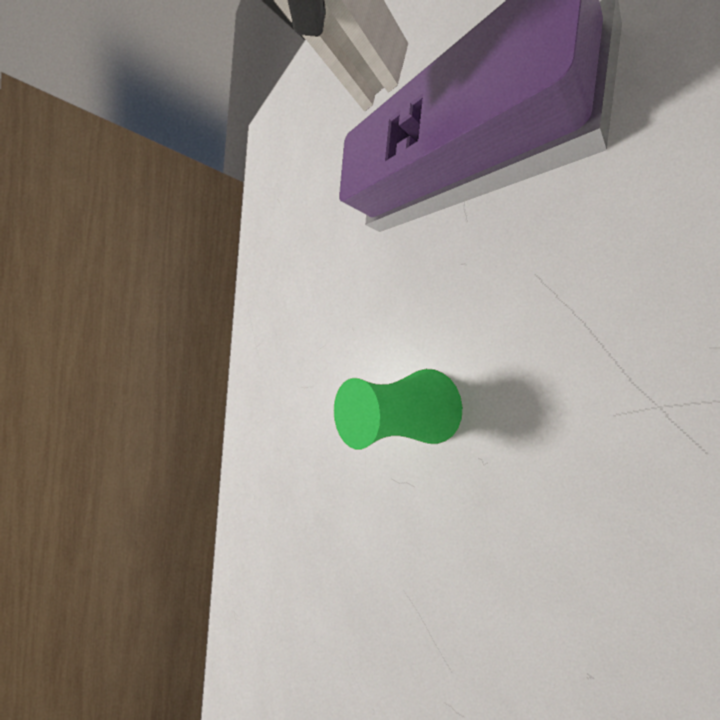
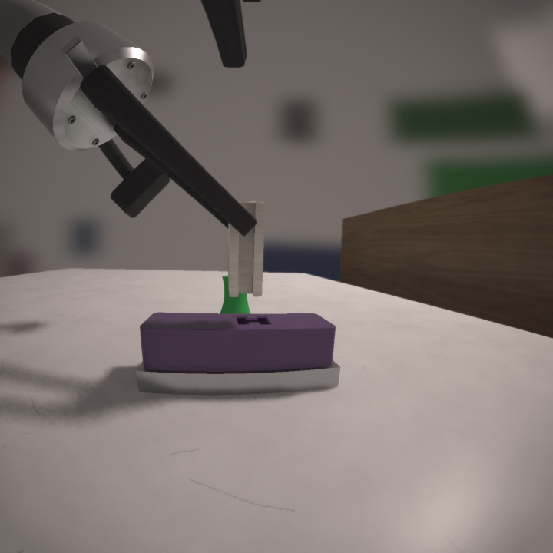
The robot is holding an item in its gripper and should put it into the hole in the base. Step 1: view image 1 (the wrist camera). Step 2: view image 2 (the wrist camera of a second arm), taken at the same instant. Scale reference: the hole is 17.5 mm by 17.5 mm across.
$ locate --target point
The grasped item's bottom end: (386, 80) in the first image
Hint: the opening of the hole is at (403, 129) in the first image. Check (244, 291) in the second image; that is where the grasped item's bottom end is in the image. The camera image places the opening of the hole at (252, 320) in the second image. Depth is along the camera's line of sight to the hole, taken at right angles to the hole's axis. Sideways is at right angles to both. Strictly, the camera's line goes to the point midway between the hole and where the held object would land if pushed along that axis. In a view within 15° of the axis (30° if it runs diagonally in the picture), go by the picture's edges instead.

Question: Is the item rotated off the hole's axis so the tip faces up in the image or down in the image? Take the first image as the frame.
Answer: down
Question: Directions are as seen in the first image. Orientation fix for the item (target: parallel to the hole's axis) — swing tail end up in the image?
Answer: no
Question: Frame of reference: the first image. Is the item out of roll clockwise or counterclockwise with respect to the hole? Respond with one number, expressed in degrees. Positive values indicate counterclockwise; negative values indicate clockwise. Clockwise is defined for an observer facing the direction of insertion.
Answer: 0
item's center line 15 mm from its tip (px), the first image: (358, 39)
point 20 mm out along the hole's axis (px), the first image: (369, 98)
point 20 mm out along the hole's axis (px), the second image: (253, 285)
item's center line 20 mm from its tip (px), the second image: (244, 255)
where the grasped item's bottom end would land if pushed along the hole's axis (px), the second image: (243, 322)
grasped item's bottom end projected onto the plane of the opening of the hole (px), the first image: (414, 109)
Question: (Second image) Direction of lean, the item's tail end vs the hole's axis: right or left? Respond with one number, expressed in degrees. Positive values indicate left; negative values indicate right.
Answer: 1
